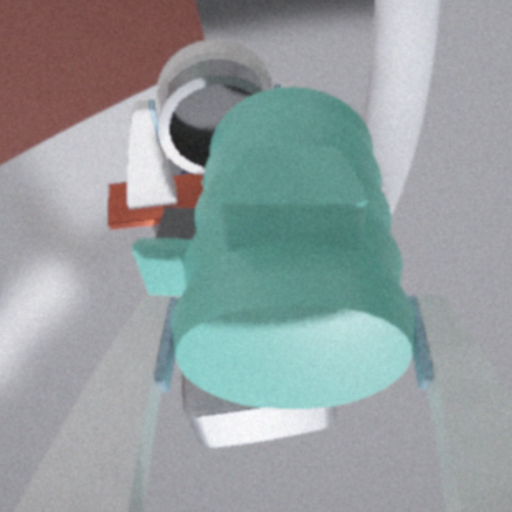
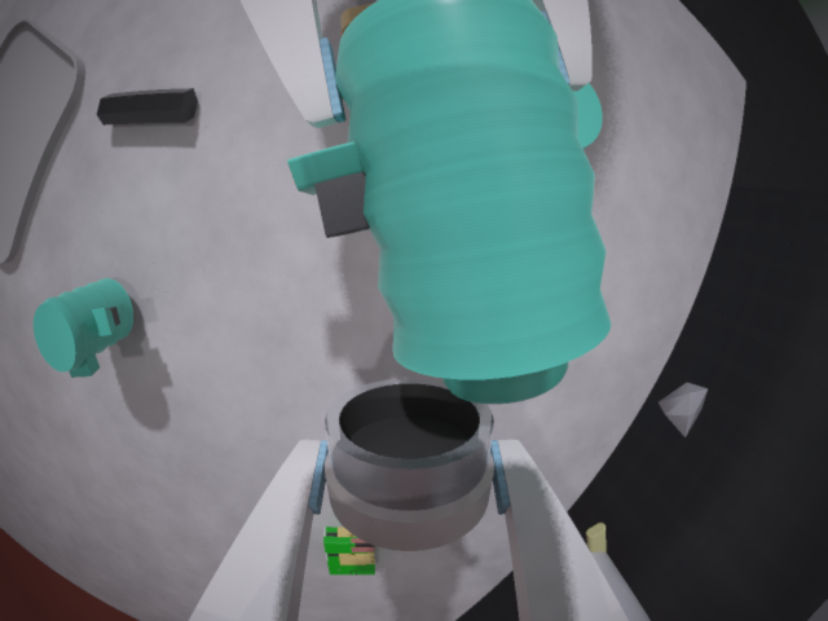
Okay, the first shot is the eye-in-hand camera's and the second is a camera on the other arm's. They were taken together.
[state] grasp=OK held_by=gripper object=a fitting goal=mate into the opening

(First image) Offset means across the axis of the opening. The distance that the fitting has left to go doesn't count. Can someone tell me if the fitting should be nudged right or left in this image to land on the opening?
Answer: It should be nudged left.
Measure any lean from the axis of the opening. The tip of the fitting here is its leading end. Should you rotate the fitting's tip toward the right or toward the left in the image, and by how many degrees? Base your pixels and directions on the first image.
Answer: Toward the left, 11°
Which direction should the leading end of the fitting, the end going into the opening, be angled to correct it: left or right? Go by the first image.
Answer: left
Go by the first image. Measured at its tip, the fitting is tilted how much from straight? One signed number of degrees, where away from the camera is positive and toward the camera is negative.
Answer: +3°
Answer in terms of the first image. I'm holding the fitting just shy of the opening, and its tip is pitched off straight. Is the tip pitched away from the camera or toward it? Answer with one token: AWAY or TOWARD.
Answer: AWAY
